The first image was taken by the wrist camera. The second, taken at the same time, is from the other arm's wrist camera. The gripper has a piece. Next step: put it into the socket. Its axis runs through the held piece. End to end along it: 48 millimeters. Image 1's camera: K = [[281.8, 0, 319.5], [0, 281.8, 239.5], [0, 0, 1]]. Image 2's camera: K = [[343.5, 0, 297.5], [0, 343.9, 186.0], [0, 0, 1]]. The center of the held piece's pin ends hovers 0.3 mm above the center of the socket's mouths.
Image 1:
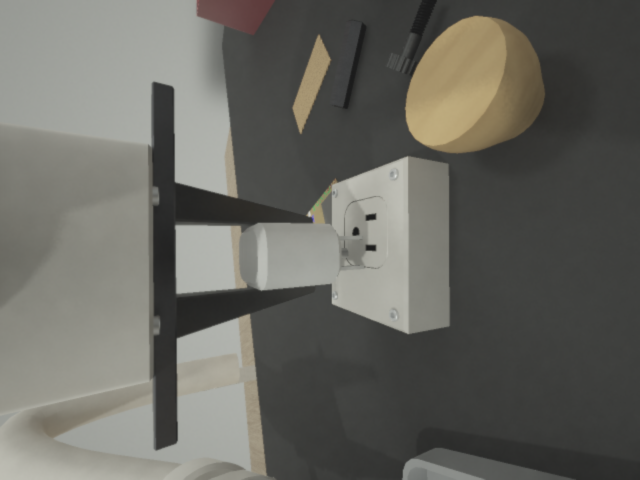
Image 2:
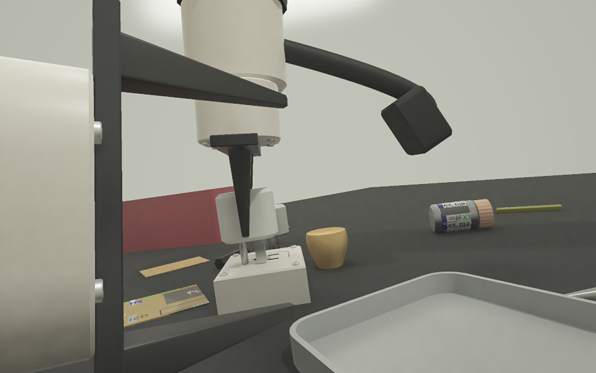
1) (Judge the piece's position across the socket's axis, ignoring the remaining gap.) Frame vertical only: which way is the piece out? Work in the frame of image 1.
Toward the bottom

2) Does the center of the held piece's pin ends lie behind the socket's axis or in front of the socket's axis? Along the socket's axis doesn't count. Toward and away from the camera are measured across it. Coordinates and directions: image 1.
behind

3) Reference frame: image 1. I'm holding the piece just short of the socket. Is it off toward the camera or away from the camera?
It's off away from the camera.

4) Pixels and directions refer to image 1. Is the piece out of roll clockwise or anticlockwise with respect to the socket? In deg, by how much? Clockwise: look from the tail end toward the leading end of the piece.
anticlockwise, 3°

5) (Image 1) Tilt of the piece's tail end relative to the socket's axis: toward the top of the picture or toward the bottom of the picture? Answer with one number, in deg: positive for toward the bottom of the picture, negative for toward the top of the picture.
1

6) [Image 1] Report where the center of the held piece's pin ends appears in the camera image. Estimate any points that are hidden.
(353, 252)

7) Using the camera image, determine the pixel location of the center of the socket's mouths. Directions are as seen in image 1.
(363, 232)

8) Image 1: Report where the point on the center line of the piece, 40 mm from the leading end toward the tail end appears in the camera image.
(267, 256)

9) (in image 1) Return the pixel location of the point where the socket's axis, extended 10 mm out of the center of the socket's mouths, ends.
(343, 232)

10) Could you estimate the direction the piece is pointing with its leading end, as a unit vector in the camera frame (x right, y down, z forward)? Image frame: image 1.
[0.89, -0.01, 0.45]

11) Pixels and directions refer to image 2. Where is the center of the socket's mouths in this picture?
(266, 257)

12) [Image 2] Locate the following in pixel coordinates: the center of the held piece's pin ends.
(254, 262)

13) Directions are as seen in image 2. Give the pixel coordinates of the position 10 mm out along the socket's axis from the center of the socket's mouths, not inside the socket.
(264, 243)

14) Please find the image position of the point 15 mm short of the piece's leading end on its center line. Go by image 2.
(250, 239)

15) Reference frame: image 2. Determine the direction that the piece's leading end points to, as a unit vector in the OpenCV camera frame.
[0.14, 0.99, 0.05]

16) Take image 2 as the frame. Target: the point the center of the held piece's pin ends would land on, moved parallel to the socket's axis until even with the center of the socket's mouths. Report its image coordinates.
(254, 262)

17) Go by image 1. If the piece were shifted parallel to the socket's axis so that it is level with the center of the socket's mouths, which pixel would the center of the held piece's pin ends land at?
(353, 252)
